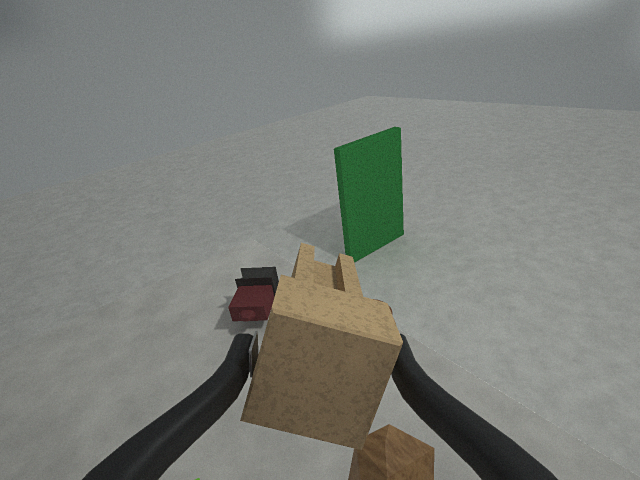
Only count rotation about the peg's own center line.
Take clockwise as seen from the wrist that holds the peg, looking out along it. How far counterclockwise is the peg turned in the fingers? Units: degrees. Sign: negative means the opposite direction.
-16

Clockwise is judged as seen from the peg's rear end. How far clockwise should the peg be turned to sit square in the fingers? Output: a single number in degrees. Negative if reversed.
-16

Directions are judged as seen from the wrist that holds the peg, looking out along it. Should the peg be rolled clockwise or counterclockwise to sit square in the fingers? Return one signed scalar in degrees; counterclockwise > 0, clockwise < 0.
16

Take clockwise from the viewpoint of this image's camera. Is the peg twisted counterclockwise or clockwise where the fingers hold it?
Clockwise
